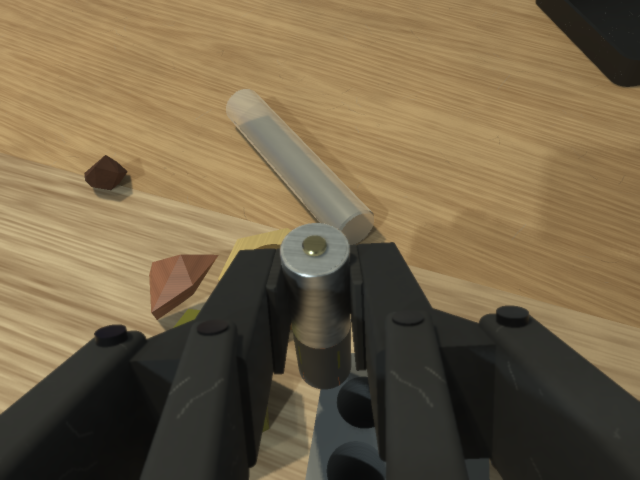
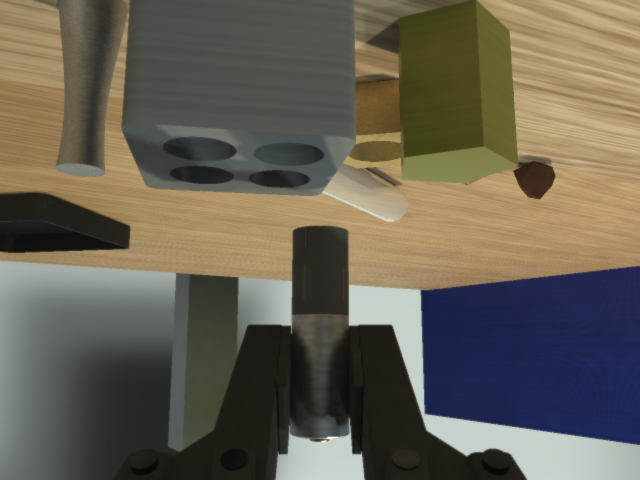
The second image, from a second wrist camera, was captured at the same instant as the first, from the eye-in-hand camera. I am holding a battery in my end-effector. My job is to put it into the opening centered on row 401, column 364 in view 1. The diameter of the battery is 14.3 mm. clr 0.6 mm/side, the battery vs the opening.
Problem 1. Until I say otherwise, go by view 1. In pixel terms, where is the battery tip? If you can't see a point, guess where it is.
x=324, y=365

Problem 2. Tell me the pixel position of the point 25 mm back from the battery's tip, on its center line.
x=320, y=314

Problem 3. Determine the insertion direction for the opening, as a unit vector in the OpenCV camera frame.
[0.05, 0.65, 0.76]

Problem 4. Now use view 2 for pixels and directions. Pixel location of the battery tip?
x=320, y=230

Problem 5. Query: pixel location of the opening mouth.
x=279, y=179

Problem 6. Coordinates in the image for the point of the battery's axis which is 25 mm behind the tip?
x=320, y=329

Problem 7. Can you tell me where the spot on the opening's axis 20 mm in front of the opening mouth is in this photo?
x=278, y=258

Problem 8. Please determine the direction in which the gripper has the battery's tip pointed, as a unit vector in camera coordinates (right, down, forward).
[0.00, -0.98, 0.18]

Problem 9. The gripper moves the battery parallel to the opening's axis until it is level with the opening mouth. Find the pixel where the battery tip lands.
x=320, y=185

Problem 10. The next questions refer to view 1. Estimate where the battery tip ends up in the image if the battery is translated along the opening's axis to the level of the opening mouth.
x=326, y=385

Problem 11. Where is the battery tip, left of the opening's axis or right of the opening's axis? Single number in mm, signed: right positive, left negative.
-10.3

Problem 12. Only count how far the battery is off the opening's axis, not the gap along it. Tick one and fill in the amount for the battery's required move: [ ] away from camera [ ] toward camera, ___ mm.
Toward camera, 5.3 mm

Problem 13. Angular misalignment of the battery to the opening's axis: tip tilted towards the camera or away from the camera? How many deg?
0.0°

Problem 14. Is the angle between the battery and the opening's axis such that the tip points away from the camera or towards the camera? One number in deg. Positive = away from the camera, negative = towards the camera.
0.0
